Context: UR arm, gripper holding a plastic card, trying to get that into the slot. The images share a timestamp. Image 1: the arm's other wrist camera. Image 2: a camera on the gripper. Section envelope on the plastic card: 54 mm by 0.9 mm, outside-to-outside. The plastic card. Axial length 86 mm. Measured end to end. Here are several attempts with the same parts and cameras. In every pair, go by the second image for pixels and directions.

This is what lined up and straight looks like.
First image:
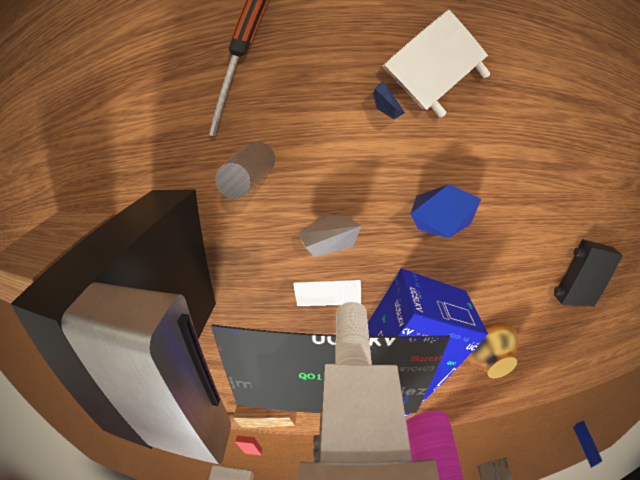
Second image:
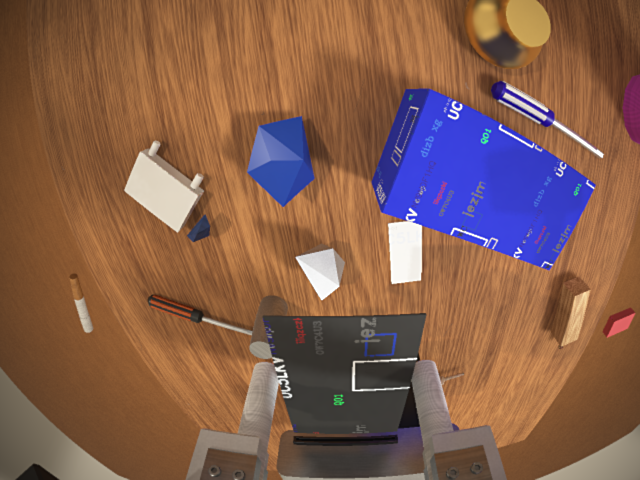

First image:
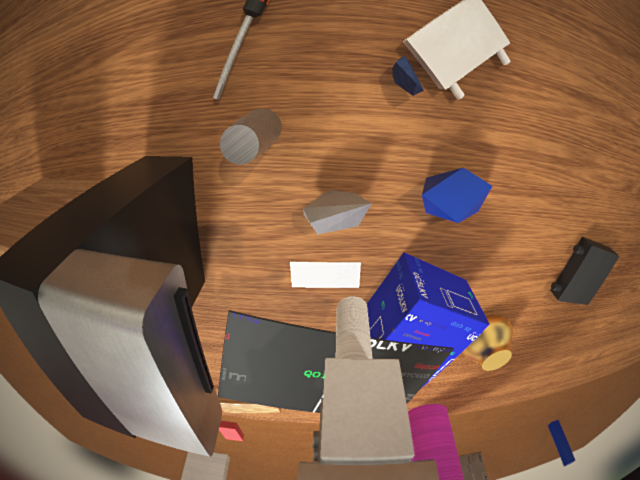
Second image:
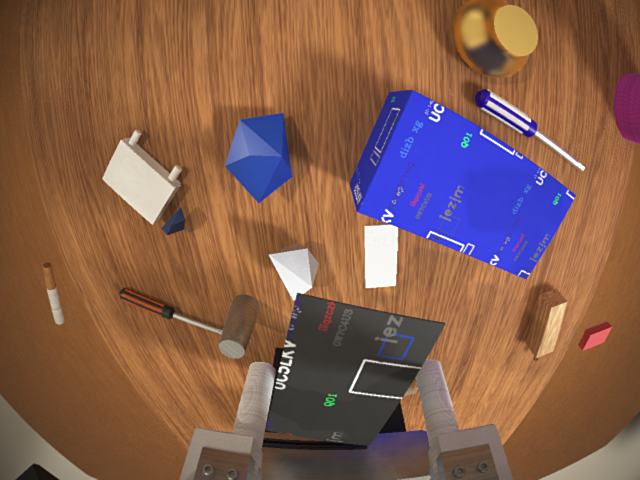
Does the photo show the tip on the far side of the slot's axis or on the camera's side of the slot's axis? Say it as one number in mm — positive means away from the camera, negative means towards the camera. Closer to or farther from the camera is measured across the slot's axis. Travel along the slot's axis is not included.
-1
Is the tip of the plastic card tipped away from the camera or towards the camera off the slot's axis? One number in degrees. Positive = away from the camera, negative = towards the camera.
-4
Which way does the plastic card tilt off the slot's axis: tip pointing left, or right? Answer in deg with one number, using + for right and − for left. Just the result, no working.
-12
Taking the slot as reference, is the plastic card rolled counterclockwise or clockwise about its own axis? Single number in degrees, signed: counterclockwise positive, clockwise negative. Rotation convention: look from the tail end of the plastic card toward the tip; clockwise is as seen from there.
-2
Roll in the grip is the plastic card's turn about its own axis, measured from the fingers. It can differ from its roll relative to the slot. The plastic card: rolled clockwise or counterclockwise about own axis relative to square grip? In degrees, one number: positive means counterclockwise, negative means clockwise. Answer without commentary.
1
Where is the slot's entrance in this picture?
[313, 443]
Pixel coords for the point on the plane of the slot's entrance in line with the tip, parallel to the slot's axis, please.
[318, 445]
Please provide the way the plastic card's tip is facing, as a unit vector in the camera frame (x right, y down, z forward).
[-0.26, 0.90, 0.36]
